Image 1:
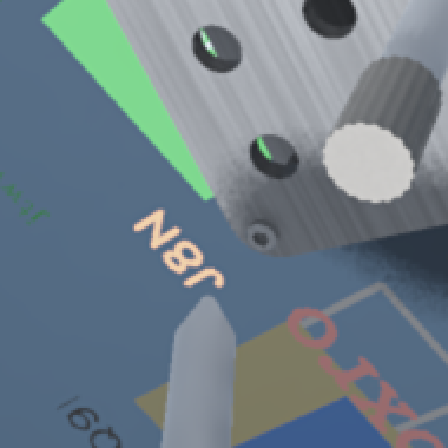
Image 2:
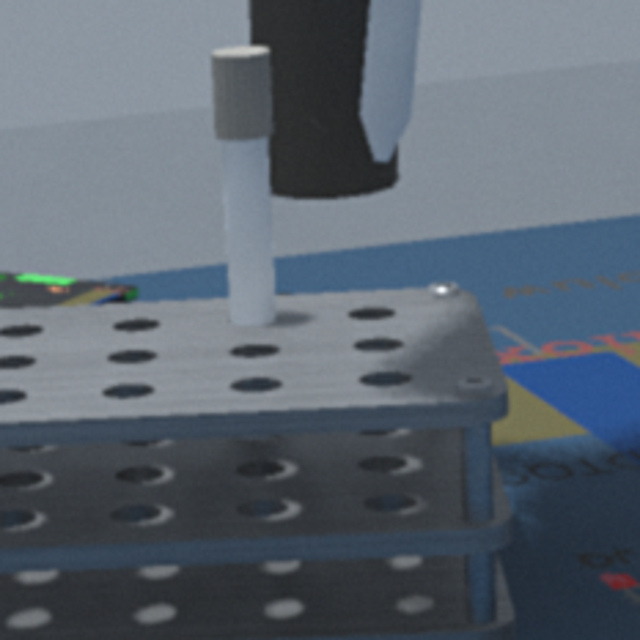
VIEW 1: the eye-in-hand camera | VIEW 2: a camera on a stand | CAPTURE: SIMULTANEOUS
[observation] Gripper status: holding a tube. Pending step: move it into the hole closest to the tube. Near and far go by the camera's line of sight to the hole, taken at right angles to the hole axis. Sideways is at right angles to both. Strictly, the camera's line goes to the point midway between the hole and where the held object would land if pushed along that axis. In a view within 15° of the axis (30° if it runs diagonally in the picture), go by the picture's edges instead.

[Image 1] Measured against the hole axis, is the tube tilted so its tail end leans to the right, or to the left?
Right
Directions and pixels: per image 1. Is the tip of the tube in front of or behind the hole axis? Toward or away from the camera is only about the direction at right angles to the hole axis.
In front
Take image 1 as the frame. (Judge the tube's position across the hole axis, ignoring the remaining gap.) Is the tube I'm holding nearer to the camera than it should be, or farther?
It's nearer than it should be.
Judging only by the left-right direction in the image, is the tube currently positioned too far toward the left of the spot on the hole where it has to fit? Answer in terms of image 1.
No
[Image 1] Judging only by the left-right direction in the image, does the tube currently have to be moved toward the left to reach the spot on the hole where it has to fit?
Yes
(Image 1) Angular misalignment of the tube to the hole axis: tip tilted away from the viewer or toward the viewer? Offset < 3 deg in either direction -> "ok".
Away
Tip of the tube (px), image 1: (208, 301)
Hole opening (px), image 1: (274, 156)
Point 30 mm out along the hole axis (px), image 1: (204, 274)
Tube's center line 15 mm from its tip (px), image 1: (201, 385)
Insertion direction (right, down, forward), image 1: [0.32, -0.41, 0.85]
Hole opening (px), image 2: (385, 379)
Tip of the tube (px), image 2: (381, 161)
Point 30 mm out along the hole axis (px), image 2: (378, 198)
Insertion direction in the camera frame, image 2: [0.08, 0.97, 0.25]
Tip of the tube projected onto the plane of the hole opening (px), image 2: (389, 374)
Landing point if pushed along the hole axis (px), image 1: (290, 157)
